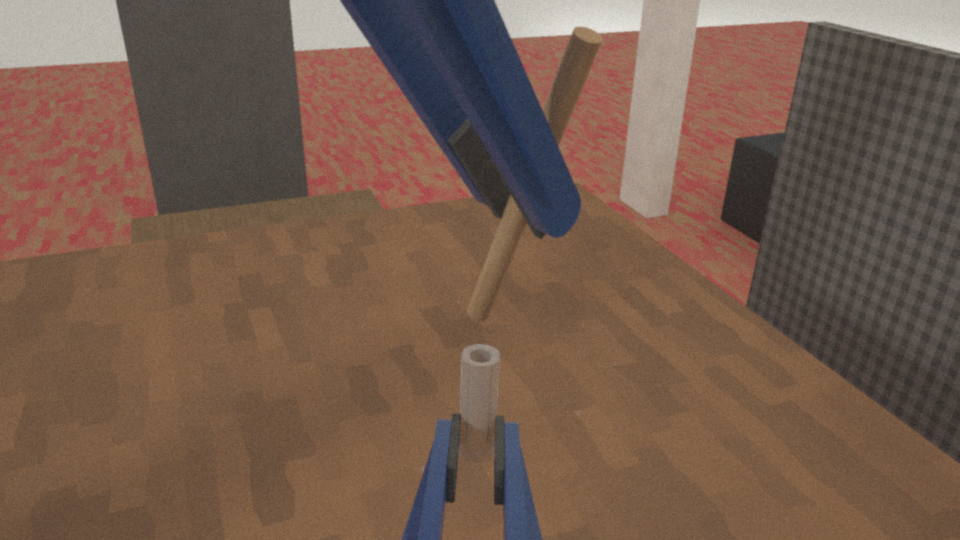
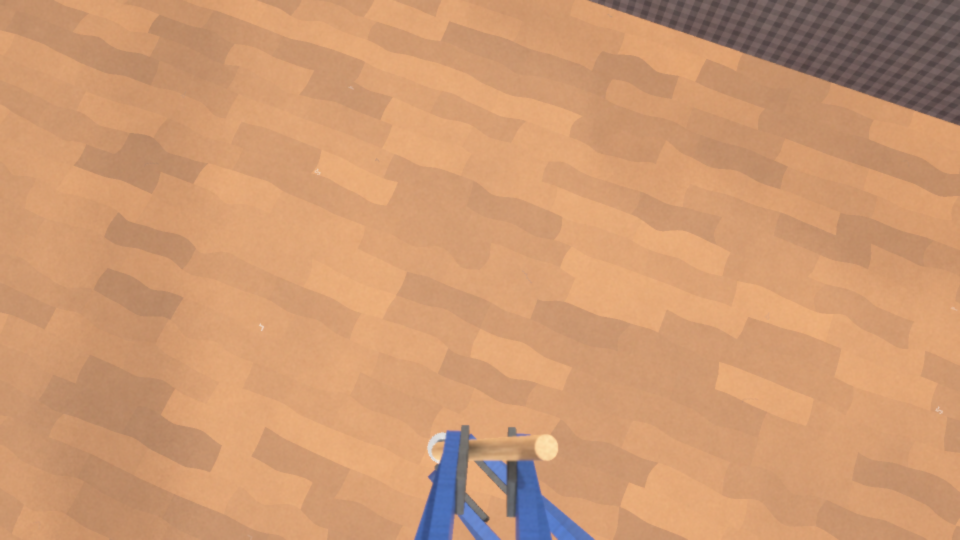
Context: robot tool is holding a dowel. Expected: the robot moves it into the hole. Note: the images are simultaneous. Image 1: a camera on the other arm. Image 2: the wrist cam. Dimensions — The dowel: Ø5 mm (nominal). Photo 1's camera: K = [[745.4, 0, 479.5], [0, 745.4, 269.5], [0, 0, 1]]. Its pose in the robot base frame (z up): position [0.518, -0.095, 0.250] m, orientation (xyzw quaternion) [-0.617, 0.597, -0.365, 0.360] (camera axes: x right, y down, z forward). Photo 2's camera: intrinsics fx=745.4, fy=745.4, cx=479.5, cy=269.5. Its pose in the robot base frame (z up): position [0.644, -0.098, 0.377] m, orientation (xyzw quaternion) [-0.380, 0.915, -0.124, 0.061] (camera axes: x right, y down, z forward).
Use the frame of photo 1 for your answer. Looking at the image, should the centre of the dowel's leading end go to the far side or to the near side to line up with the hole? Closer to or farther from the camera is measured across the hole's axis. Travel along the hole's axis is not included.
far side
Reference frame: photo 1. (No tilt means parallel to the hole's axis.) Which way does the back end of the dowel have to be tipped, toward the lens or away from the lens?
Away from the lens
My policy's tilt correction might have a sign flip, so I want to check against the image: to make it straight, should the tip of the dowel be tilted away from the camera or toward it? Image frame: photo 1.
The tip should be tilted toward the camera.
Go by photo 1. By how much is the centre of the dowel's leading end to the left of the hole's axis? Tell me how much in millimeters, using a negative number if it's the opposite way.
1.1
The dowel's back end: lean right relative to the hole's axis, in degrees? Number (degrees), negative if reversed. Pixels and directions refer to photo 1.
13
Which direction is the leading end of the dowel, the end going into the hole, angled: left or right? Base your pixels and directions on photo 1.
left
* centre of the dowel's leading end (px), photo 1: (477, 312)
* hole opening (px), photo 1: (480, 354)
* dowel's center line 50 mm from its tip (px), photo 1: (549, 132)
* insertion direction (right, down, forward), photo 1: [-0.04, 0.88, 0.47]
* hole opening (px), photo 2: (442, 448)
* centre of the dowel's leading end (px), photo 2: (440, 451)
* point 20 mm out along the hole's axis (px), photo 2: (438, 444)
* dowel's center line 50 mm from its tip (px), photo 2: (508, 448)
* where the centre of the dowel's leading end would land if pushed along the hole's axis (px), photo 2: (442, 453)
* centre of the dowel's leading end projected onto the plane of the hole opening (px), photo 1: (476, 357)
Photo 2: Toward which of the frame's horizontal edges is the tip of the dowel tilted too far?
Toward the top edge
